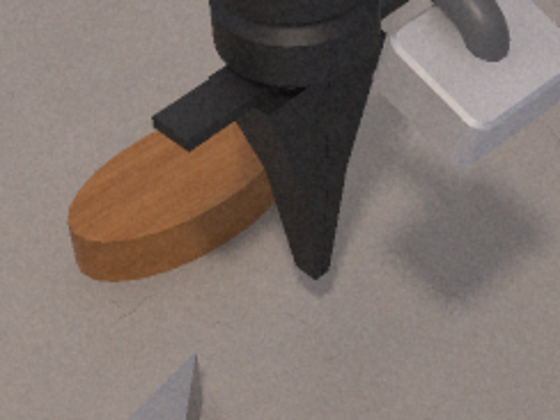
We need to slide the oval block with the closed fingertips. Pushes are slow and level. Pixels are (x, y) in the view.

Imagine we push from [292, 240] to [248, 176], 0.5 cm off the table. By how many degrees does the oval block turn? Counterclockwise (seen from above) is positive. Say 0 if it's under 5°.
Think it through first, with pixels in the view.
In the view, it goes mostly up.
The center of mass is at [182, 190]. Projected to the push's height, it's at [184, 201].
The push's line passes right of the center of mass.
Pushing up, right of the center of mass, turns it counterclockwise.
Answer: 24
